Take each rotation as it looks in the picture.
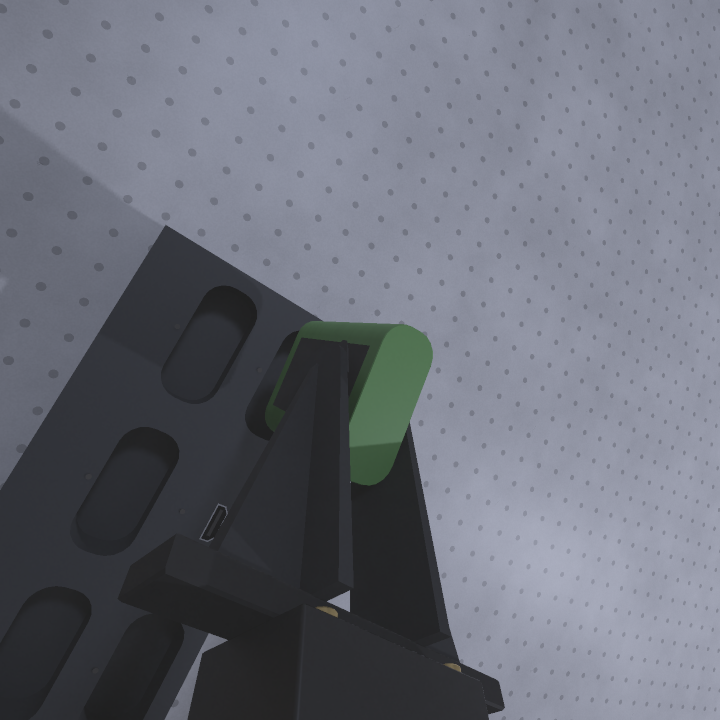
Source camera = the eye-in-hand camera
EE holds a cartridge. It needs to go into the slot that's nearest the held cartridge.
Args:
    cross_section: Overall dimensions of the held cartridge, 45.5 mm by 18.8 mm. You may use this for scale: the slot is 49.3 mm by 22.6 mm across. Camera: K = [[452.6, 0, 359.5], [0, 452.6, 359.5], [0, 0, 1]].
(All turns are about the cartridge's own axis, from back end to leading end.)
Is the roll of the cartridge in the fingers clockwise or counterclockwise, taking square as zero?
counterclockwise

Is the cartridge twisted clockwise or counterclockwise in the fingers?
counterclockwise
